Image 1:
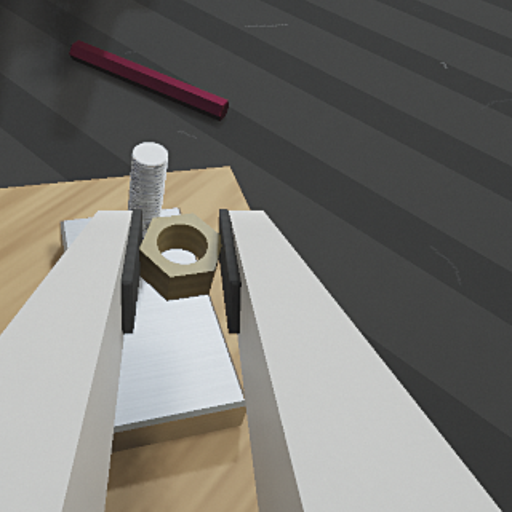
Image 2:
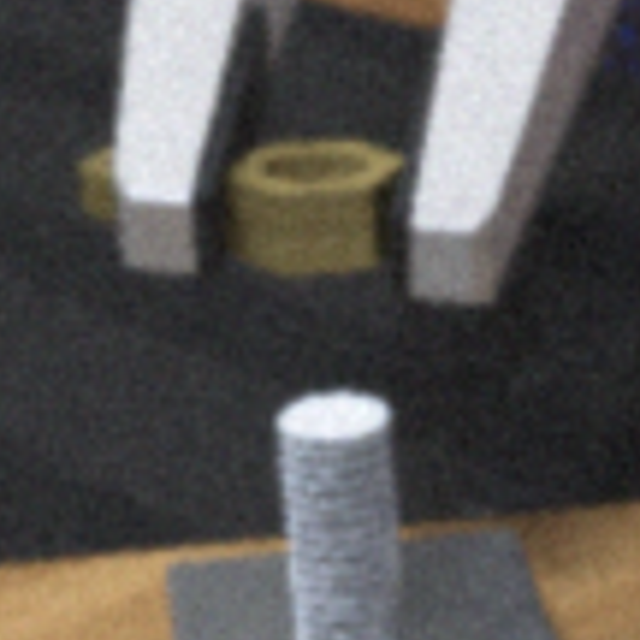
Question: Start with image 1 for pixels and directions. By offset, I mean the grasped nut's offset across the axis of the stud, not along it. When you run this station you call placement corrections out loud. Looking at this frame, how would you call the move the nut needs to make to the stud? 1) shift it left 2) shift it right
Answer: 1
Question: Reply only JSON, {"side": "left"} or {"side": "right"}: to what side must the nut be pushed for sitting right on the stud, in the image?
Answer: {"side": "left"}
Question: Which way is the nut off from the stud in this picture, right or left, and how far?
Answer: Right, 8.2 mm
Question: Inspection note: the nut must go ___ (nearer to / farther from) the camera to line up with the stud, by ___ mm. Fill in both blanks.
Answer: Farther from, 31.4 mm
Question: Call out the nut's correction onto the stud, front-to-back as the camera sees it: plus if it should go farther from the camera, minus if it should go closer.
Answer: +31.4 mm
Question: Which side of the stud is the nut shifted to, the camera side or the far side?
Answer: The camera side, 31.4 mm.
